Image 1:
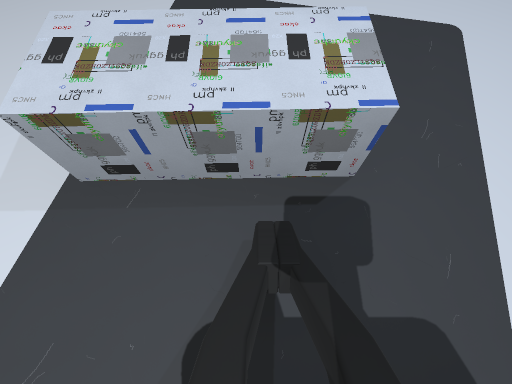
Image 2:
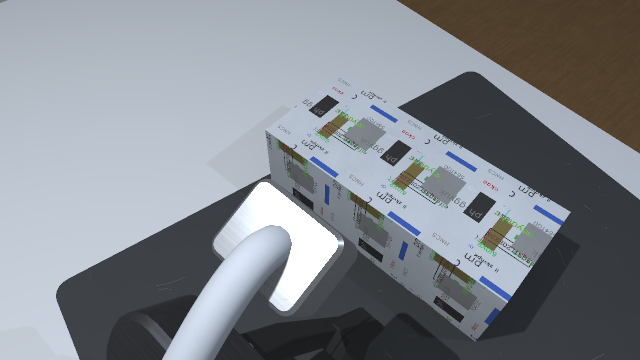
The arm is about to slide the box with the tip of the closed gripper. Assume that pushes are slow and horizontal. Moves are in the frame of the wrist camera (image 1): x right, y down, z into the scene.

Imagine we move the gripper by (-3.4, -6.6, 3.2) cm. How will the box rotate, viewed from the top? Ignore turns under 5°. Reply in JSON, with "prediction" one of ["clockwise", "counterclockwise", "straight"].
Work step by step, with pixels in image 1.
The push goes from (273, 233) to (223, 135).
In image 1, it goes mostly up.
The center of mass is at (213, 99). Projected to the push's height, it's at (217, 122).
The push's line passes through the center of mass.
Pushing up, through the center of mass, slides it with almost no turn.
Answer: {"prediction": "straight"}

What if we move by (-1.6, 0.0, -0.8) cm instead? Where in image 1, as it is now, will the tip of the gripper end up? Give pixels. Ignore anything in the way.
(246, 235)

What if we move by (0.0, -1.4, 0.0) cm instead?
(273, 210)
